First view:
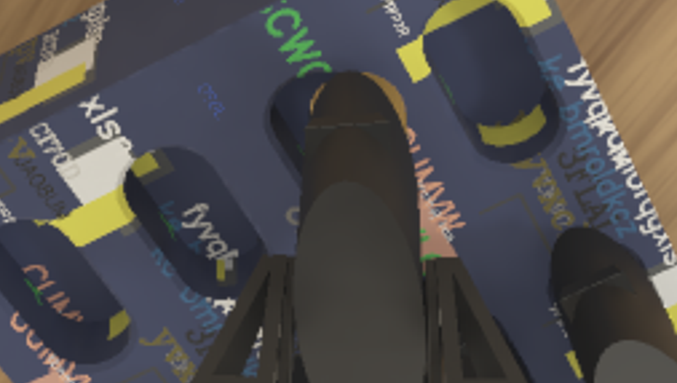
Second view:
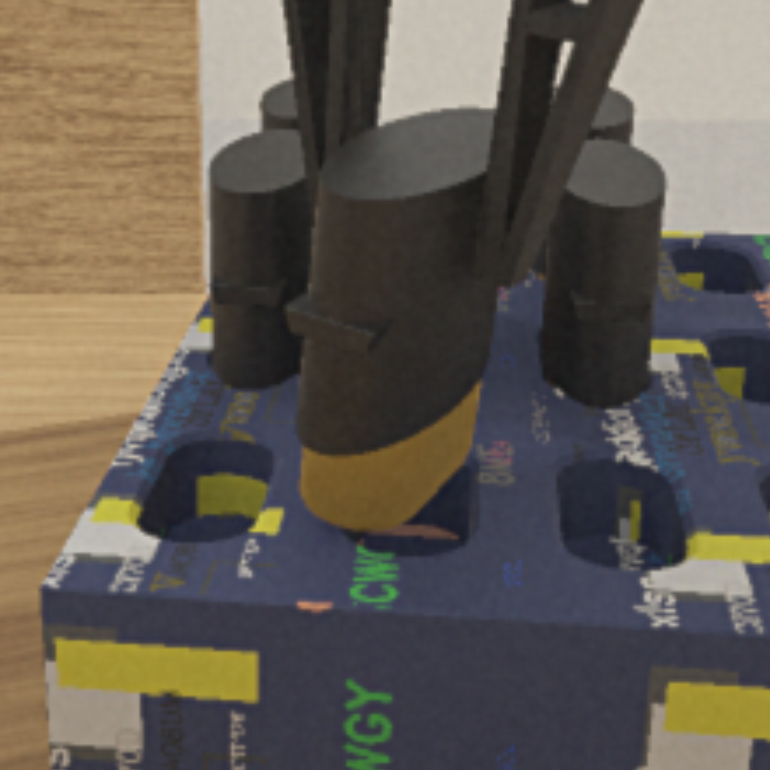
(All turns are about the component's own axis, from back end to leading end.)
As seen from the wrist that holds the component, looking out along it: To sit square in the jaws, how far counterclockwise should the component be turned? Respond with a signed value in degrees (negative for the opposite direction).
-6
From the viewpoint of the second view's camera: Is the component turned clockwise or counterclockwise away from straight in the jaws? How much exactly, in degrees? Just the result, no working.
Counterclockwise, 6°
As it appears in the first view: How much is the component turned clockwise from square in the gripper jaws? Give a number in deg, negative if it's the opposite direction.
-6
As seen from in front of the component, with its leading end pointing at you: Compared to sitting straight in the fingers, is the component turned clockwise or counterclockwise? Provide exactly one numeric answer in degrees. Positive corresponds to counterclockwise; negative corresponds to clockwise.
-6
